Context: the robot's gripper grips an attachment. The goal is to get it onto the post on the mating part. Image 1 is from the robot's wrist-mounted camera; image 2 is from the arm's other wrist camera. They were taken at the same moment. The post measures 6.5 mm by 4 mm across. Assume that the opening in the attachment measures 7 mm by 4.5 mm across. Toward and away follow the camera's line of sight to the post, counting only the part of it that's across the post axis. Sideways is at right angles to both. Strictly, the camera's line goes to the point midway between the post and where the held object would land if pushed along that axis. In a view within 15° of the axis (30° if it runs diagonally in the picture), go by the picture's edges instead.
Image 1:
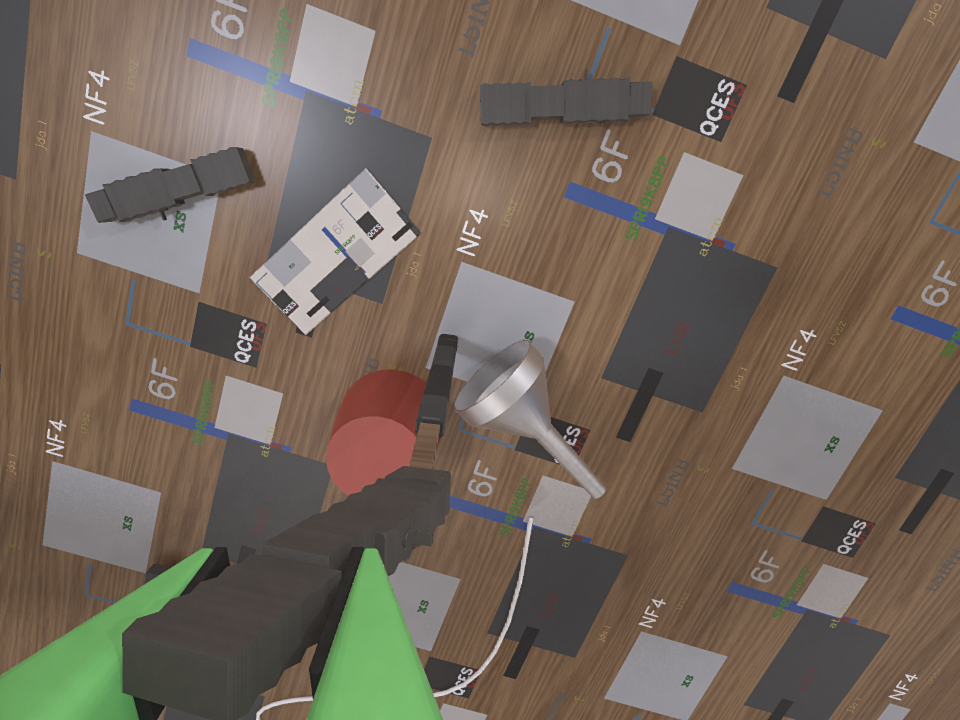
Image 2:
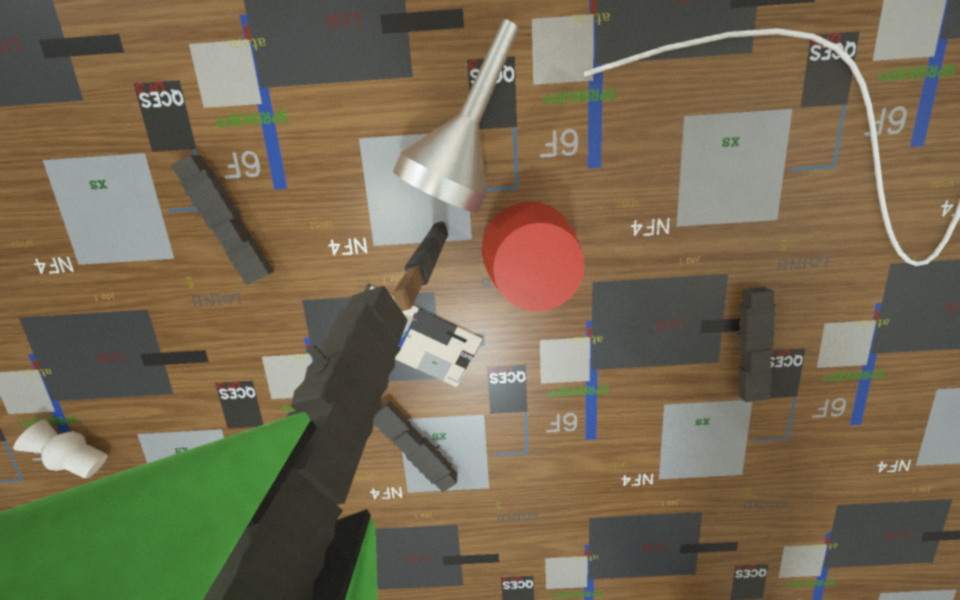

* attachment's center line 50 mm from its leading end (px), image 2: (304, 480)
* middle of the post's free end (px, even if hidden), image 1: (418, 479)
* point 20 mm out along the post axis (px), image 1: (409, 523)
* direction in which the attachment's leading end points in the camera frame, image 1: [0.29, -0.05, 0.96]
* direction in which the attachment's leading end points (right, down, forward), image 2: [0.11, -0.62, 0.78]
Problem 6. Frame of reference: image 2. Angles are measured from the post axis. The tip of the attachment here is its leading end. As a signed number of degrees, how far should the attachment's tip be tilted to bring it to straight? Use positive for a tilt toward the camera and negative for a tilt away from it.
-21°
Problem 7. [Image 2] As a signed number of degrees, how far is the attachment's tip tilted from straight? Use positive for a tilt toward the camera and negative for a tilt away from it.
+21°
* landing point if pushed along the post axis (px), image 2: (387, 296)
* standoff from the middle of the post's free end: 10.1 mm
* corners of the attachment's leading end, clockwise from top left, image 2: (351, 295), (384, 284), (409, 320), (377, 329)
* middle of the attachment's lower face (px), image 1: (425, 489)
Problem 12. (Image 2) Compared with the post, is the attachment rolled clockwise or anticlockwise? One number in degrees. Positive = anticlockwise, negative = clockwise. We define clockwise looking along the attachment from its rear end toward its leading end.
7
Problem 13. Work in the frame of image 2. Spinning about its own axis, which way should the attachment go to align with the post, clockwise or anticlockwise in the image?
It should go clockwise.
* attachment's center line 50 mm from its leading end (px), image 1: (302, 581)
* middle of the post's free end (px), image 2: (401, 301)
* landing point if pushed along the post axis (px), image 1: (429, 468)
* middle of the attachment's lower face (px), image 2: (380, 307)
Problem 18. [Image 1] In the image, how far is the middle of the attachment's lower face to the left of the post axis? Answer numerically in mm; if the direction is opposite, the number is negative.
-2.2
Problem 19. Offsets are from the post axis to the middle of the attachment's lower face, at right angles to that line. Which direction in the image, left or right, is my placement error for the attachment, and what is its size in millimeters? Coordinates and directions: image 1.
Right, 2.2 mm
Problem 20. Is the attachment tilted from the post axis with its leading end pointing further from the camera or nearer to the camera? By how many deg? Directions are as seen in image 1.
further, 11 degrees
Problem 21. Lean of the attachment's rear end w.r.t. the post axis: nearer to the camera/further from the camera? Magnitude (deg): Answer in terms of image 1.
nearer, 11 degrees
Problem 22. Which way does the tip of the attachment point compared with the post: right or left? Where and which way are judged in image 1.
Right
